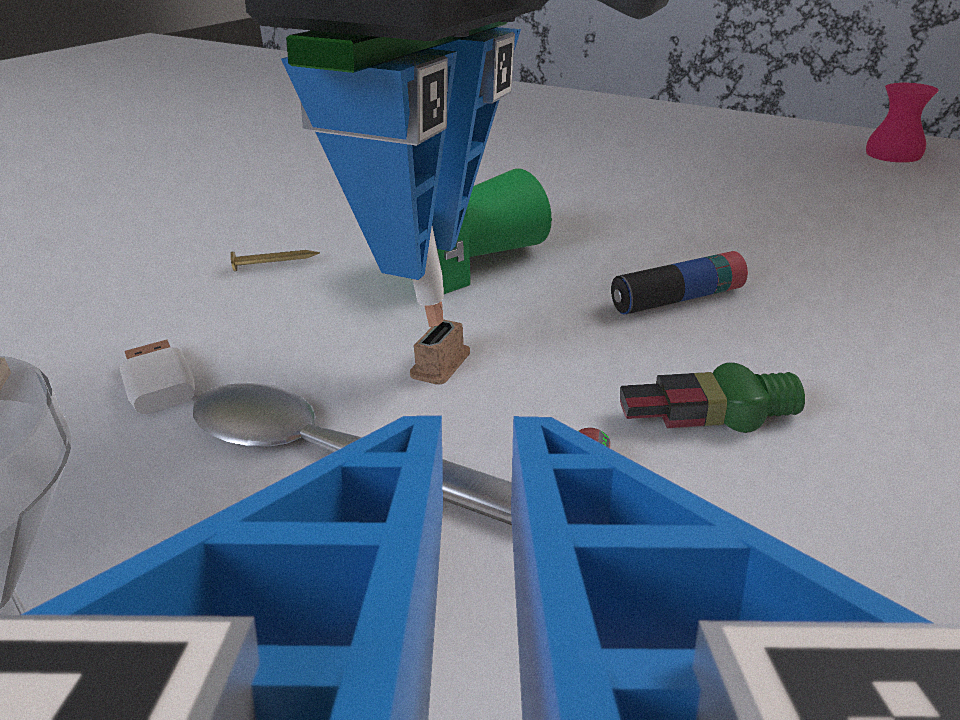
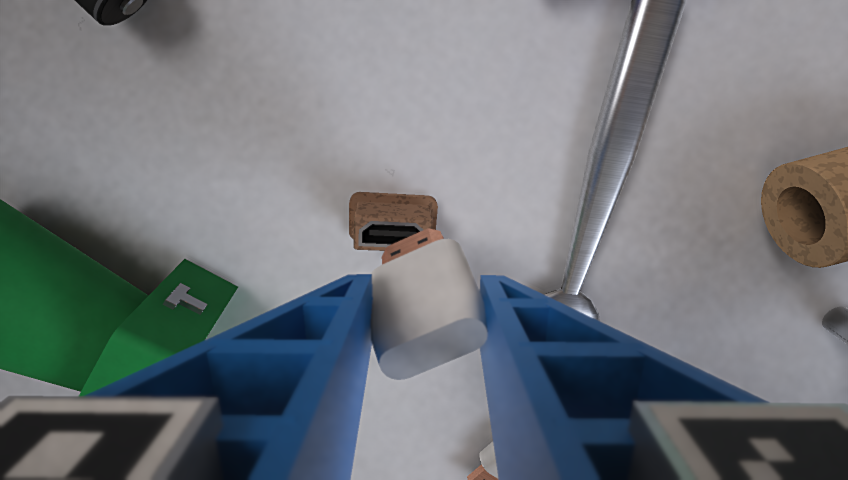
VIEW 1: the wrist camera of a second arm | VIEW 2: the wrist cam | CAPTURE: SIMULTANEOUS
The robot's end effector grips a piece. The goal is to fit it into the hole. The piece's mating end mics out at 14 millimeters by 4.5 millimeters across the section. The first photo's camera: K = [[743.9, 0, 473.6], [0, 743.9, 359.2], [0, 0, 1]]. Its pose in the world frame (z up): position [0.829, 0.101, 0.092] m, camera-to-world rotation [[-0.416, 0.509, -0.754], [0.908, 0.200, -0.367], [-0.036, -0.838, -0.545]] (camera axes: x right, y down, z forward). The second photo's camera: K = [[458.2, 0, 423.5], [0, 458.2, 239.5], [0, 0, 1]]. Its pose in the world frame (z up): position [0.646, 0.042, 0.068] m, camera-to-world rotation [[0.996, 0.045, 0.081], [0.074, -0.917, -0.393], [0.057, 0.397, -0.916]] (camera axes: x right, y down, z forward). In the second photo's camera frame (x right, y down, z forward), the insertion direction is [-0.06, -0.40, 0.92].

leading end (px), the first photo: (435, 314)
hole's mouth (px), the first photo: (438, 333)
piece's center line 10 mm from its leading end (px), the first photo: (429, 287)
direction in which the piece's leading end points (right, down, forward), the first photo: [0.15, 0.81, 0.57]
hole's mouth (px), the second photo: (392, 234)
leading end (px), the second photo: (411, 245)
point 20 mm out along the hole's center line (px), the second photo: (392, 274)
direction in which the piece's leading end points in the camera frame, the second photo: [-0.13, -0.48, 0.87]
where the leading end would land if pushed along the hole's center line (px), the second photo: (410, 228)
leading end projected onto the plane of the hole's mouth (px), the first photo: (437, 340)

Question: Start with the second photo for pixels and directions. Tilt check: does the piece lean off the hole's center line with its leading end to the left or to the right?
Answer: left

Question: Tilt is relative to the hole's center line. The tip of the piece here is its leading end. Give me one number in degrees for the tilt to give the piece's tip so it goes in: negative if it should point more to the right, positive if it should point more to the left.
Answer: -4°

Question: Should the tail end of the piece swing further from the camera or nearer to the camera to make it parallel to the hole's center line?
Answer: nearer

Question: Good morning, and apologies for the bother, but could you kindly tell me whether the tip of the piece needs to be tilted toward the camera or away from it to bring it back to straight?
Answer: Away

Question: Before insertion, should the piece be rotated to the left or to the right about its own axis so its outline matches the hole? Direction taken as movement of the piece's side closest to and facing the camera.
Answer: right

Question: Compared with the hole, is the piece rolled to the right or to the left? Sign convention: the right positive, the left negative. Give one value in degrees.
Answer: -28

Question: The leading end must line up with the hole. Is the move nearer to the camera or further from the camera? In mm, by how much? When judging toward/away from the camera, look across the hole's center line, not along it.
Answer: 1 mm further
